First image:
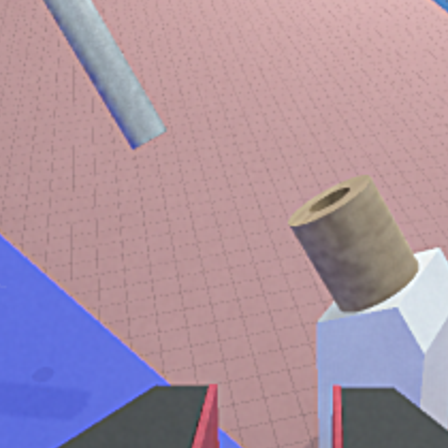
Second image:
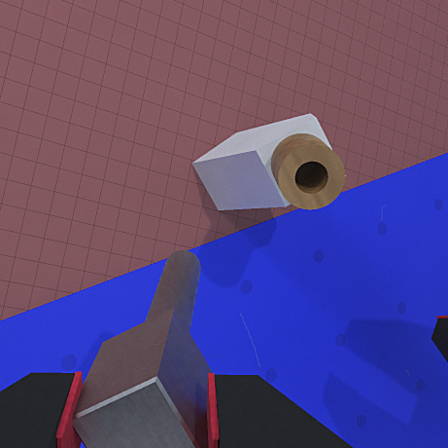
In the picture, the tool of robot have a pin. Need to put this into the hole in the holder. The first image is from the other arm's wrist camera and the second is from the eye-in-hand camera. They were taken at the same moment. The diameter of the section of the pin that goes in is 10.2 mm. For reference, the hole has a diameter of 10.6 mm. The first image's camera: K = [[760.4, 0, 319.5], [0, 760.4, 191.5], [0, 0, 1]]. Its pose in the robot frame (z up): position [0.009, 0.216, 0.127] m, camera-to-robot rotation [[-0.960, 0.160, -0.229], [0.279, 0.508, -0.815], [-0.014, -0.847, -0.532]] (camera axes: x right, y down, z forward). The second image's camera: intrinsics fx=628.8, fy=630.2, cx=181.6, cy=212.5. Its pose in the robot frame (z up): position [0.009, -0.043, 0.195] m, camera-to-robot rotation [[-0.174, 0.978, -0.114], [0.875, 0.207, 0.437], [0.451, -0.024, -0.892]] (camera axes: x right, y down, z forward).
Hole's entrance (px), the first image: (329, 199)
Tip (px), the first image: (150, 140)
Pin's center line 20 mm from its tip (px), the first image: (109, 71)
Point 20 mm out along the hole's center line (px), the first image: (284, 122)
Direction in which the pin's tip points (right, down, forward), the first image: [0.48, 0.86, 0.15]
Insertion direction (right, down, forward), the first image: [0.49, 0.85, 0.21]
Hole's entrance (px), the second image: (311, 177)
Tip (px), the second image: (183, 267)
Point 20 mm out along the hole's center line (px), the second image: (322, 192)
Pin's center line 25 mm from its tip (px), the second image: (174, 300)
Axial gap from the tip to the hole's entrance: 29.9 mm
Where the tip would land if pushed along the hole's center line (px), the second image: (186, 234)
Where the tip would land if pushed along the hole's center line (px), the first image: (210, 237)

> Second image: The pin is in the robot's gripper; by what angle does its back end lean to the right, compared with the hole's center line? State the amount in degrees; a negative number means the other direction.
-2.4

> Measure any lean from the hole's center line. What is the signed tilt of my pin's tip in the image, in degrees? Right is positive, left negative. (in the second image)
2.4°

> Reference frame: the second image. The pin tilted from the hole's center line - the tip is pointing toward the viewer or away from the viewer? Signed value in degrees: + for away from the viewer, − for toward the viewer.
2.6

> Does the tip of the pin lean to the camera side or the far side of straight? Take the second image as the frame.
It leans to the far side, by 2.6°.

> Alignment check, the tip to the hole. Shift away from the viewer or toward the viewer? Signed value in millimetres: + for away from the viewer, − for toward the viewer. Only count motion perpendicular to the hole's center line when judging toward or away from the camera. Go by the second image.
-8.5
